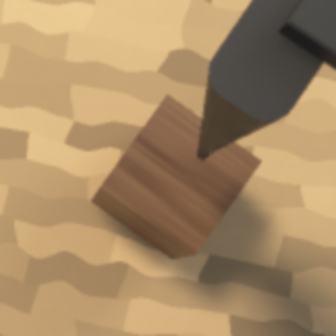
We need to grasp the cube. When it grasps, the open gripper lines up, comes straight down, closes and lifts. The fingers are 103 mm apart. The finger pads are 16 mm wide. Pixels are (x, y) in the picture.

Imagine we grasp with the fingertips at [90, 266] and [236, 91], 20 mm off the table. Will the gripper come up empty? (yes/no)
no
